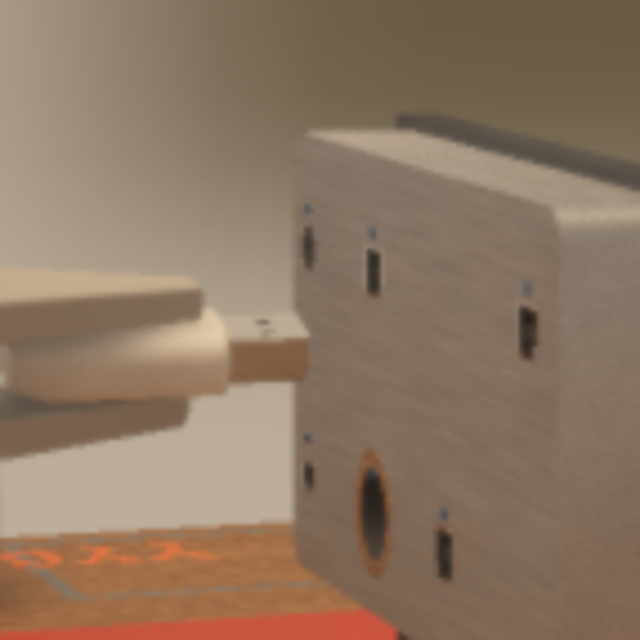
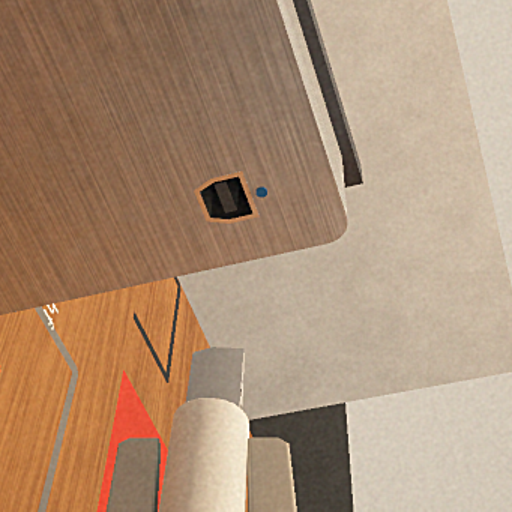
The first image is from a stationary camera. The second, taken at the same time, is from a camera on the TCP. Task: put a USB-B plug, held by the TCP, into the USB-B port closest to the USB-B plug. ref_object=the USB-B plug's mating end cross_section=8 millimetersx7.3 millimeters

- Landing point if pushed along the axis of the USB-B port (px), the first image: [537, 340]
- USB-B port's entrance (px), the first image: [527, 333]
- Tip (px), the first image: [303, 349]
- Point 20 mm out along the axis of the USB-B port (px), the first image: [393, 338]
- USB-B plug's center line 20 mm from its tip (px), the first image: [162, 354]

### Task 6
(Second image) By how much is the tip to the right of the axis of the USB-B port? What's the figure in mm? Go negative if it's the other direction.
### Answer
1.5

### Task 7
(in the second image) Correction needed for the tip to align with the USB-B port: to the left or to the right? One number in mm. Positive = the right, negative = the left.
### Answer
-1.5
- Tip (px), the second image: [218, 366]

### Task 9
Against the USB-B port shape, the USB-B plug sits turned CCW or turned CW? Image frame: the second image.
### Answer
CW
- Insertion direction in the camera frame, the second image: [0.05, -0.50, 0.86]
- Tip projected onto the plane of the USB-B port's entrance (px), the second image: [231, 221]

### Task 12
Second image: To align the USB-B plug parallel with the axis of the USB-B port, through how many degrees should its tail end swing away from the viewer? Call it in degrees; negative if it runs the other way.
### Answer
1
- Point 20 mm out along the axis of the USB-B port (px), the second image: [217, 275]

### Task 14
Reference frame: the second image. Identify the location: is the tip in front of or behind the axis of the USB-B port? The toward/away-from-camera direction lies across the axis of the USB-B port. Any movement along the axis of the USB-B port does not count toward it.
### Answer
Behind
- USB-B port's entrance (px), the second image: [225, 200]
